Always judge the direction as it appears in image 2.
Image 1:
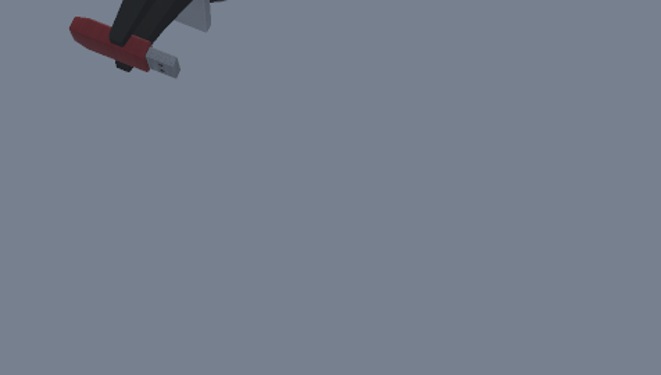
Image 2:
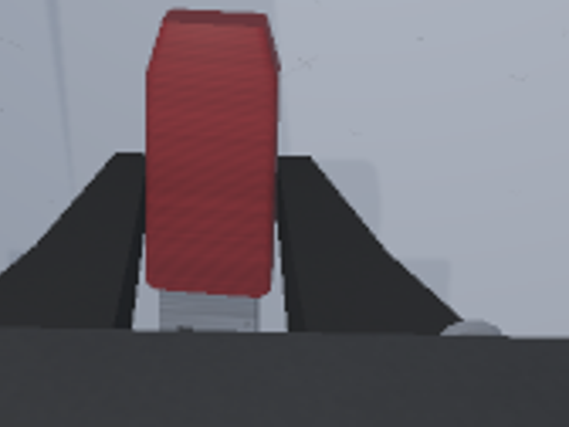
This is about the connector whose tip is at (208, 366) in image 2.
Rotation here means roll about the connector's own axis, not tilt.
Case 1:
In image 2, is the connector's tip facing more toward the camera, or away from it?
away
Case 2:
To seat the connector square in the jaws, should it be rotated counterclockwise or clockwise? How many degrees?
counterclockwise, 7°
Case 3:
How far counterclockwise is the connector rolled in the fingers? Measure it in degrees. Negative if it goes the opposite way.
-7
